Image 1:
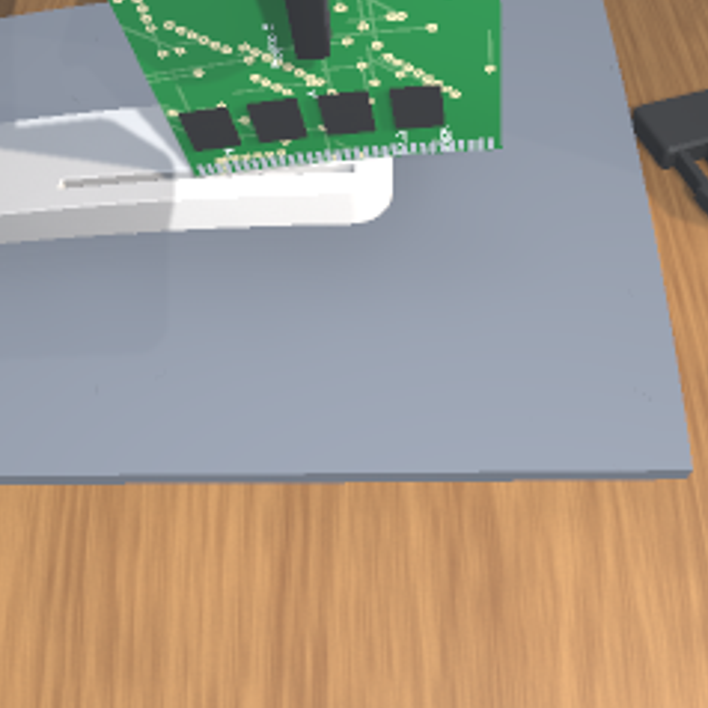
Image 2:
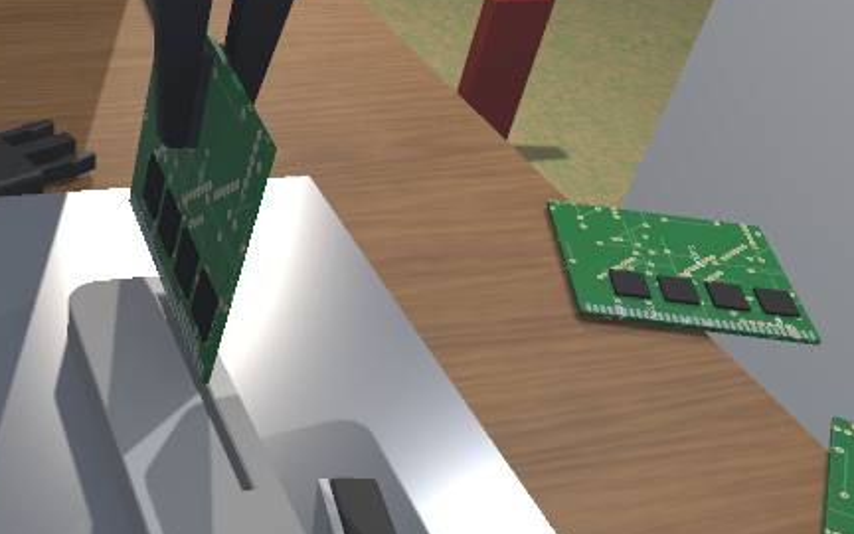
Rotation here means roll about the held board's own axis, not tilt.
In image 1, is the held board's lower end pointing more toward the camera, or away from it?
Away
